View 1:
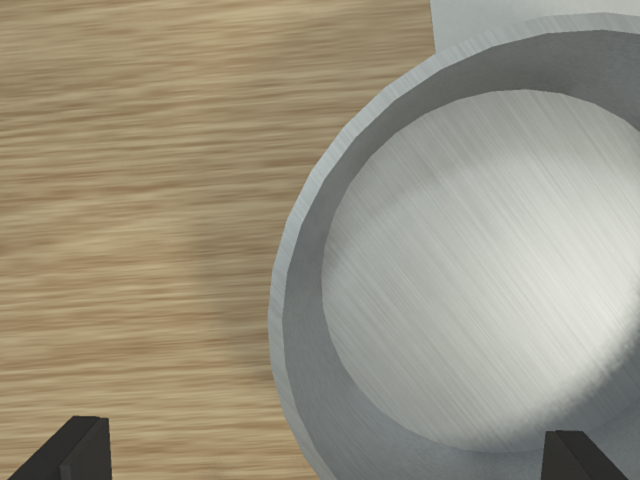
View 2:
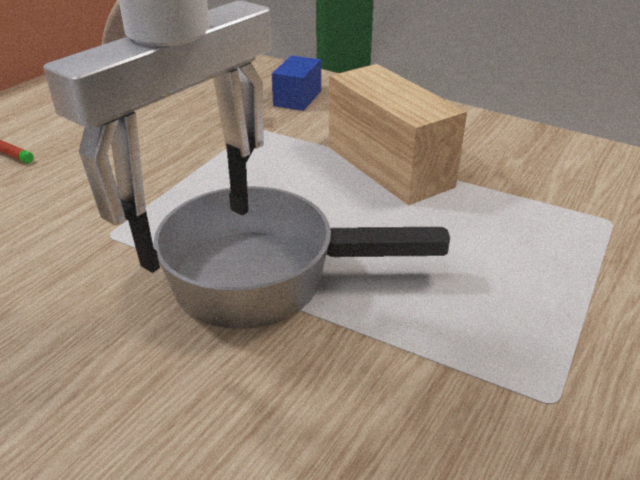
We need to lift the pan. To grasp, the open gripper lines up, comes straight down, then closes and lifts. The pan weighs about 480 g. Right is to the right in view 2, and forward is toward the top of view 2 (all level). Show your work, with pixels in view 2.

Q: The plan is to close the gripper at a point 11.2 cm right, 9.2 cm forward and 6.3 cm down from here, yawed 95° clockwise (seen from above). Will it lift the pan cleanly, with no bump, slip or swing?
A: Open fingertips: (316, 216) and (383, 251)
Their height above the table: 1.7 cm
Way in: a finger hits the pan at (385, 227).
Answer: No
